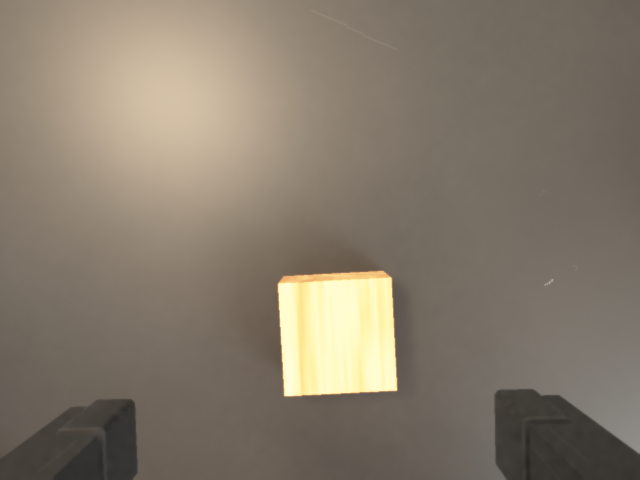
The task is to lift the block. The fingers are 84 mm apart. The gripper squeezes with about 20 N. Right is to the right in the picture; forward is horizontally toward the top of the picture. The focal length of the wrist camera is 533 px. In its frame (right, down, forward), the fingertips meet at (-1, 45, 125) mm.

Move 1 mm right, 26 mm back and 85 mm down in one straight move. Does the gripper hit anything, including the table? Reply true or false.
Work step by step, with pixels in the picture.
Path of the gripper's tip: (315, 432) to (319, 413)
Height above the table: 133 mm to 48 mm
Nothing is in the way.
Answer: false

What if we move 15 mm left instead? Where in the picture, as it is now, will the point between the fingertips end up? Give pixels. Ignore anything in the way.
(250, 432)

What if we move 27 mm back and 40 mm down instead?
(317, 467)

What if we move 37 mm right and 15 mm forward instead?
(474, 369)

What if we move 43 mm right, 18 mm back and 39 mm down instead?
(456, 441)

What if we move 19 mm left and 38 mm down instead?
(256, 383)
